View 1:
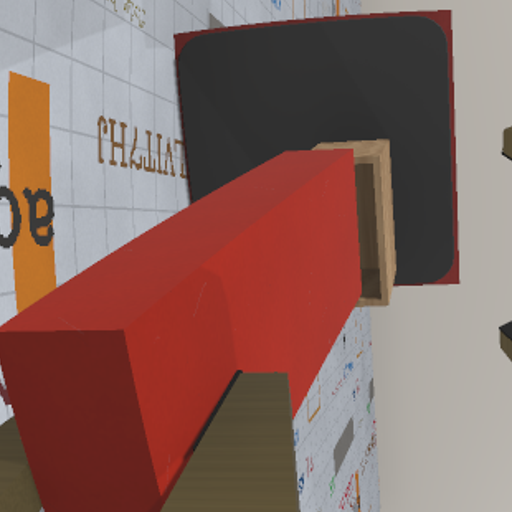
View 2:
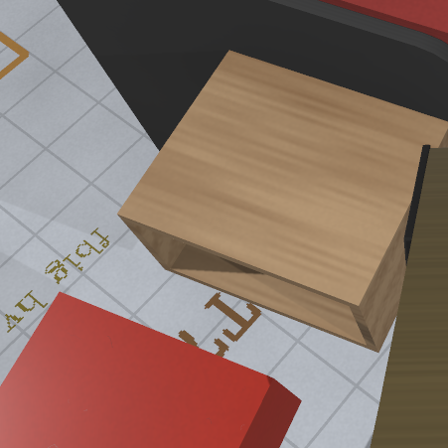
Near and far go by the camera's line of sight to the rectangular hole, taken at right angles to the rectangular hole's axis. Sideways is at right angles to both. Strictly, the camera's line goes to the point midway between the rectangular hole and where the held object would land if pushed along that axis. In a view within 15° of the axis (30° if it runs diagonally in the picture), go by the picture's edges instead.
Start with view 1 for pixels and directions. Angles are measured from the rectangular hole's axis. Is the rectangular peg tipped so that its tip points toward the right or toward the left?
Its tip points toward the right.
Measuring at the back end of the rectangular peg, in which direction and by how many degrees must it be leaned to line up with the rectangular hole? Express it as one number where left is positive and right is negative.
-4°
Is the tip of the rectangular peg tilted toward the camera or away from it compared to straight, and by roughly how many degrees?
Toward the camera, 3°
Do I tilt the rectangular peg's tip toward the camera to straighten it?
No.
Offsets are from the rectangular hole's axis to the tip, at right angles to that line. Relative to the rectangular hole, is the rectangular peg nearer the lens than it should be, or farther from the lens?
Nearer
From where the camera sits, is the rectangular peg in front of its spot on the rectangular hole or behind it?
in front
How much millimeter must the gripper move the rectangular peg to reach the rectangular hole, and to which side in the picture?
6.4 mm to the right
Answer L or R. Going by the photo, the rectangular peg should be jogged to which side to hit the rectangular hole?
R
